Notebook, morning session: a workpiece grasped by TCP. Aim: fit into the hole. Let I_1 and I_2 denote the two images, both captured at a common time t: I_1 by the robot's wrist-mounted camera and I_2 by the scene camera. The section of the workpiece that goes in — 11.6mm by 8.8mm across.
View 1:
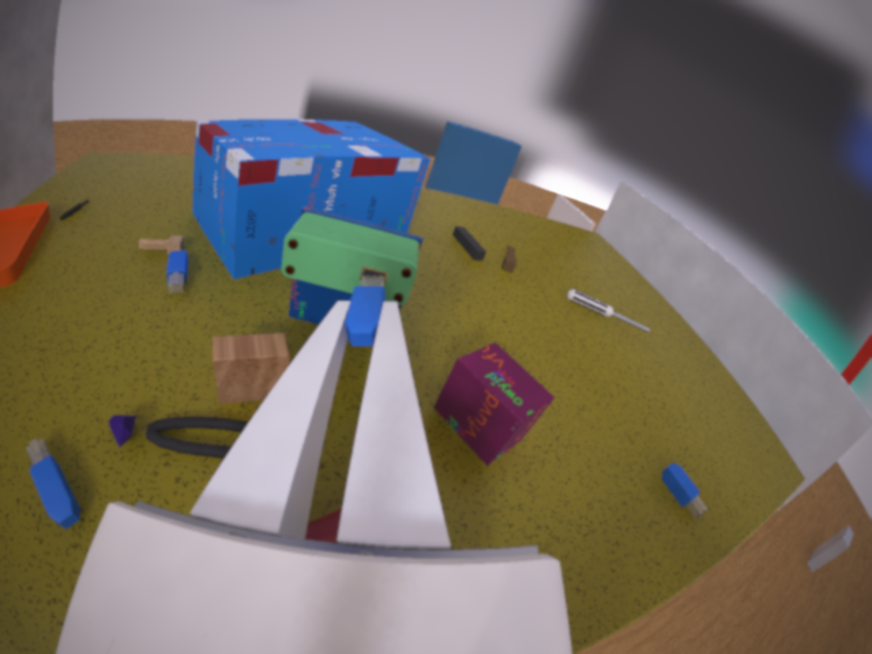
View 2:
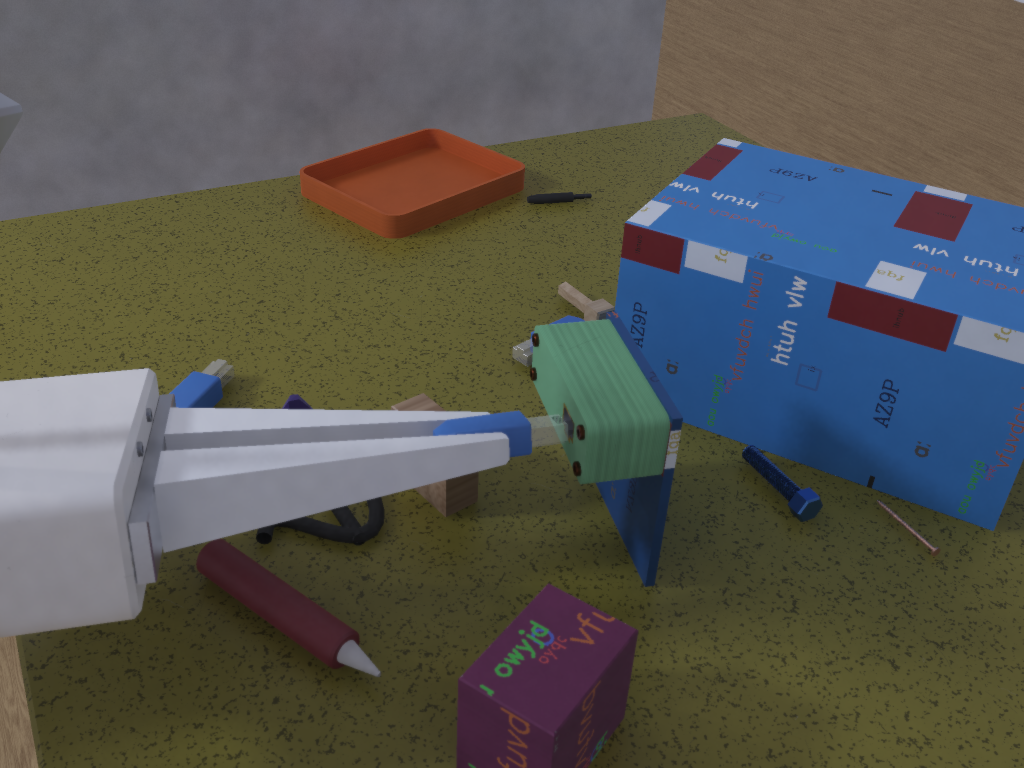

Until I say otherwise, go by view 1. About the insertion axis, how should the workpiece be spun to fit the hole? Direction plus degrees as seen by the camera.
CW 16.5°

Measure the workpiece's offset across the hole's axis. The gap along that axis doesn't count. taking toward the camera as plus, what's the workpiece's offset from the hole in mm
-1.6 mm

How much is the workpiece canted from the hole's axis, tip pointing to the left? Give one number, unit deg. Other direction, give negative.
+1.9

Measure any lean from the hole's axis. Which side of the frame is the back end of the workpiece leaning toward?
Right
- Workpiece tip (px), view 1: x=373, y=280
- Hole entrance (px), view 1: x=373, y=276
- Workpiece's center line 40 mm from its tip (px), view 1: x=364, y=326
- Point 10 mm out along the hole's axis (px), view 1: x=371, y=286
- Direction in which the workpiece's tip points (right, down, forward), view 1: [-0.02, -0.60, 0.80]
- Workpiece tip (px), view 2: x=563, y=427
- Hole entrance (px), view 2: x=568, y=422
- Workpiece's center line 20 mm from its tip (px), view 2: x=513, y=433
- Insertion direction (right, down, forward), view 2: [0.97, -0.10, 0.22]
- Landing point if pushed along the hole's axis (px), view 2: x=568, y=426
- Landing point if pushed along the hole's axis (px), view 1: x=373, y=279
